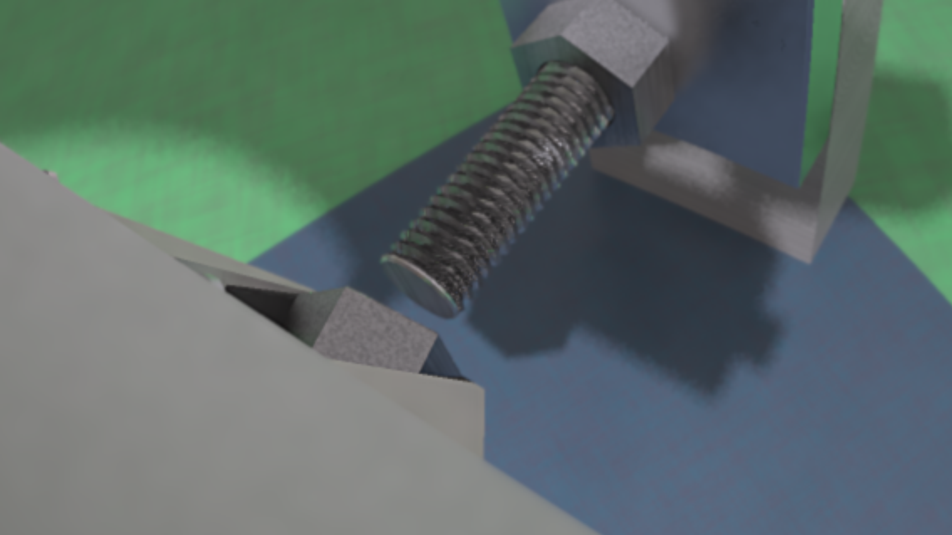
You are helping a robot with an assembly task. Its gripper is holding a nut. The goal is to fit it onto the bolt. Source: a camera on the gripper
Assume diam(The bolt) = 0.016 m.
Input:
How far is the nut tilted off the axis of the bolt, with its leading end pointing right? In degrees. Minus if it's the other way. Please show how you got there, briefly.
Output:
Leading end at (382, 334)
10 mm back along its center line: (353, 389)
If it were straight, that would be at (343, 384)
The difference has a component of 11.2 px right
At about 6.44 px/mm, that's 11.2 / 6.44 = 1.7 mm
Its back end leans asin(1.7 / 10) = 10° that way, so its leading end points left
Answer: -10

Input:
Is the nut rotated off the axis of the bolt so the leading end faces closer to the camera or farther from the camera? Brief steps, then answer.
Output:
If it were straight, the nut would be seen about 79° from end-on
It's seen about 72° from end-on
Its back end leans 79 - 72 = 7° closer to the camera, so its leading end points farther from the camera
Answer: Farther
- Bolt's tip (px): (417, 290)
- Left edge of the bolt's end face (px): (381, 262)
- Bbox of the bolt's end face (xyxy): [381, 260, 453, 319]
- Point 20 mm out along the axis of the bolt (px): (340, 388)
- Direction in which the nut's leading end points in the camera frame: [0.42, -0.86, 0.28]
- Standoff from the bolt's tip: 9.2 mm
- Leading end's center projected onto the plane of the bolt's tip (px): (417, 290)
